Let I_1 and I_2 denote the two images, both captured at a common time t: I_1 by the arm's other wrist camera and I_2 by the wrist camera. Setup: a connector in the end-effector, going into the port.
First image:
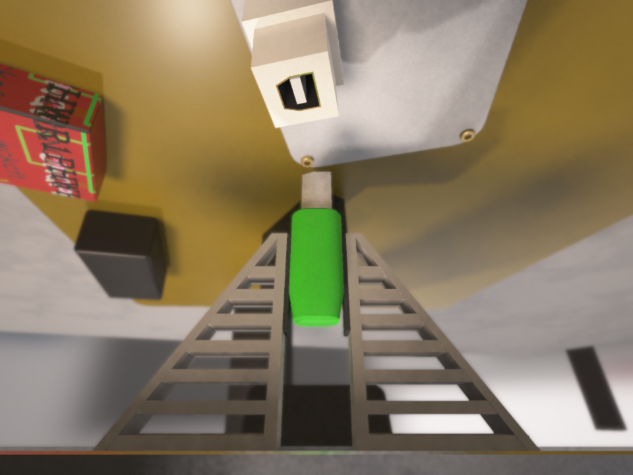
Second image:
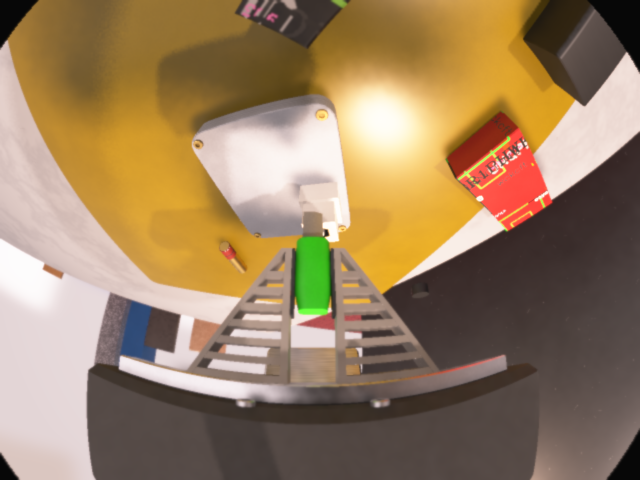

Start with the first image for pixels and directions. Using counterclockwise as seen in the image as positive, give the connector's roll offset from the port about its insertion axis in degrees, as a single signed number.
-11

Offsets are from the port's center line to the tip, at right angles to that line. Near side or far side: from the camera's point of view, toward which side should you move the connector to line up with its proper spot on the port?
Near side

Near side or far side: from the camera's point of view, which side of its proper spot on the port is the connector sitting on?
Far side

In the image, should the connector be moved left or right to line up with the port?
Left

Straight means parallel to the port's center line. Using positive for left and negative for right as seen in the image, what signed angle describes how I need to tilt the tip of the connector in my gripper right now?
2°

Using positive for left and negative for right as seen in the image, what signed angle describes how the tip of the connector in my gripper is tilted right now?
-2°
